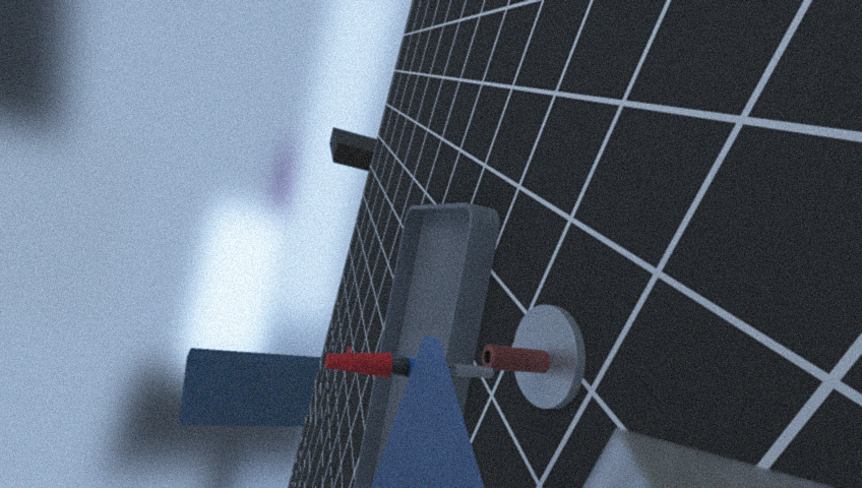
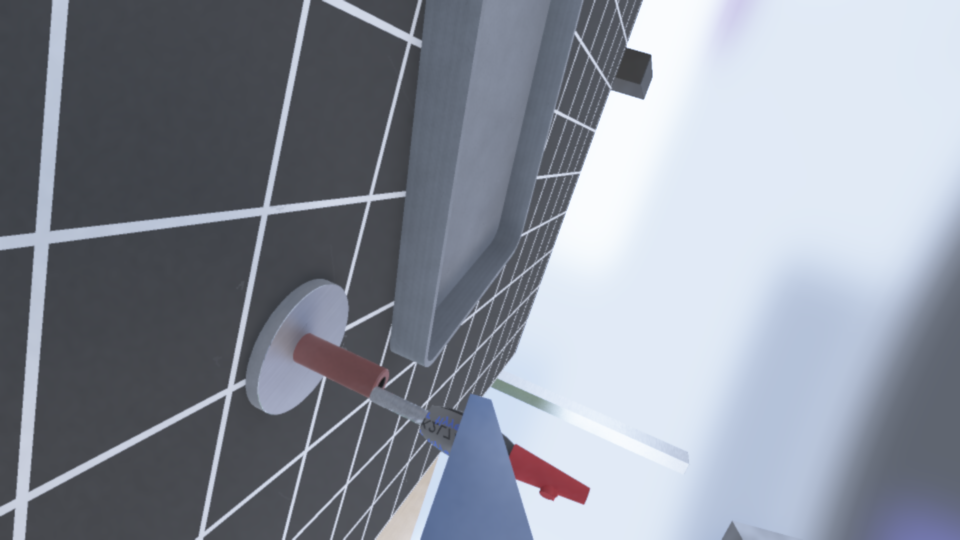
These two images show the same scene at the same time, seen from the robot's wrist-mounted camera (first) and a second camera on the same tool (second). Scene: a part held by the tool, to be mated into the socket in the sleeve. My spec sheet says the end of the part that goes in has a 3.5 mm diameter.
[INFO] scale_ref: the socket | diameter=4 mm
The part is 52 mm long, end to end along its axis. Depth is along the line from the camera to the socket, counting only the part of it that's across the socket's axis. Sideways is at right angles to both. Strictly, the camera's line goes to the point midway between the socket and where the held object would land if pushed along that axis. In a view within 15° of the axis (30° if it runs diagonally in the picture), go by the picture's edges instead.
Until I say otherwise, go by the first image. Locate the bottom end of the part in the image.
[490, 372]
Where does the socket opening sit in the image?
[487, 356]
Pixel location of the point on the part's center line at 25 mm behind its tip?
[417, 367]
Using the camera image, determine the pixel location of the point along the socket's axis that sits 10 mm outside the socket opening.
[460, 354]
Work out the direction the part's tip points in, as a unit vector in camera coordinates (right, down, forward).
[0.92, 0.17, 0.35]
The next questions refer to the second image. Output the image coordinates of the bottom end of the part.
[373, 393]
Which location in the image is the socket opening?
[381, 384]
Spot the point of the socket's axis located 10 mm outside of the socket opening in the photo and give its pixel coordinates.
[417, 402]
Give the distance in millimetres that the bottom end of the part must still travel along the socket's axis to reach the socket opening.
1.1 mm
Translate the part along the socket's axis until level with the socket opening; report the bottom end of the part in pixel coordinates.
[369, 391]
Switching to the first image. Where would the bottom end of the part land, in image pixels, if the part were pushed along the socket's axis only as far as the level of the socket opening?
[493, 372]
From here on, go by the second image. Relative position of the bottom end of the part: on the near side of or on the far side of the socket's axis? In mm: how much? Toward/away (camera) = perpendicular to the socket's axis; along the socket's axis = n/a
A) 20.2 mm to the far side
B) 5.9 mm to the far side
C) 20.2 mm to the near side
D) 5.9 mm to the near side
D
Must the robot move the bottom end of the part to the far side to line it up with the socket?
Yes
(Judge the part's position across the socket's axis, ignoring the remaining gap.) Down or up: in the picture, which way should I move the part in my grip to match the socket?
up
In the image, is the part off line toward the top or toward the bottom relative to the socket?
Toward the bottom
